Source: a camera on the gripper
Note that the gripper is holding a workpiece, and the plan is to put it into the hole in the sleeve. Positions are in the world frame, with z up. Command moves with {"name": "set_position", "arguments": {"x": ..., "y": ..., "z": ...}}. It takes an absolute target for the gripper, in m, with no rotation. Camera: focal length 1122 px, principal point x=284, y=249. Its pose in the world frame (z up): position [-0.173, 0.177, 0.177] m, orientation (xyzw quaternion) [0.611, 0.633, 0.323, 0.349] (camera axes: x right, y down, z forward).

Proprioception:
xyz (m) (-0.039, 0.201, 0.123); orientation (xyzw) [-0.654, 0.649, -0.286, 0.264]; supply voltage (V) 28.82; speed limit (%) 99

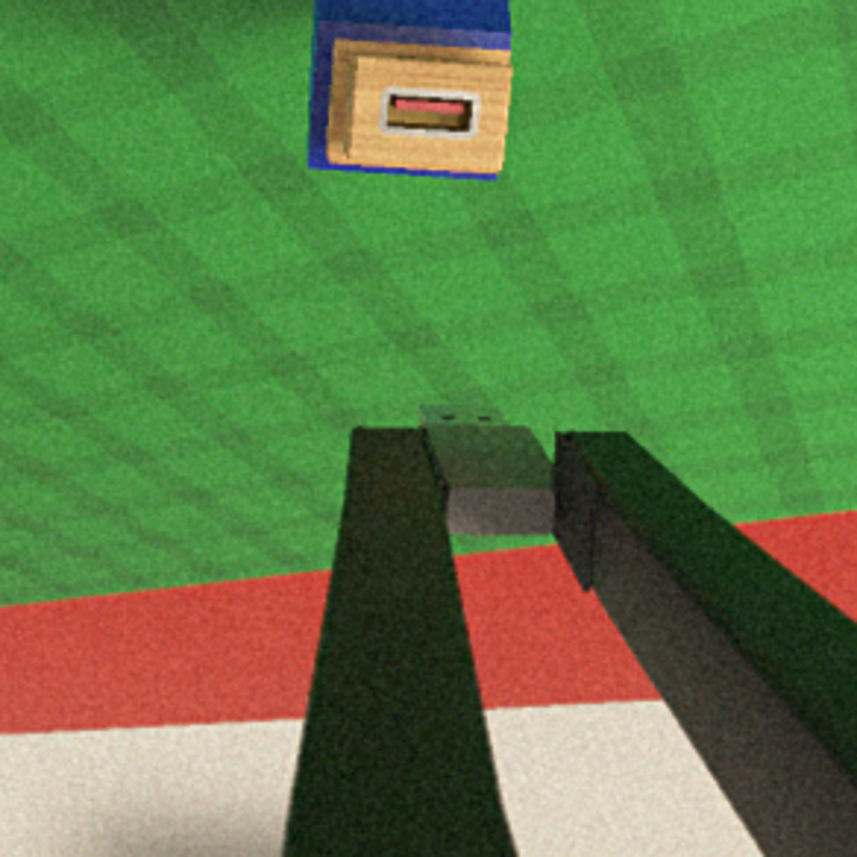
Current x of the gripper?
-0.039
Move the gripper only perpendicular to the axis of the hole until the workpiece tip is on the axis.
{"name": "set_position", "arguments": {"x": -0.070, "y": 0.195, "z": 0.091}}
